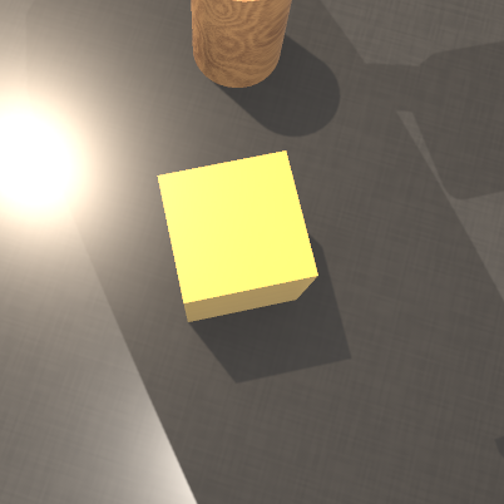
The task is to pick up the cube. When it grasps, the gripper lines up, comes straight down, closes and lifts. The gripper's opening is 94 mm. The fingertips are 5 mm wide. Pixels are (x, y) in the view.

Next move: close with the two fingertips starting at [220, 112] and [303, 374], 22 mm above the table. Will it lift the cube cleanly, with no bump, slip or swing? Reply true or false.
true
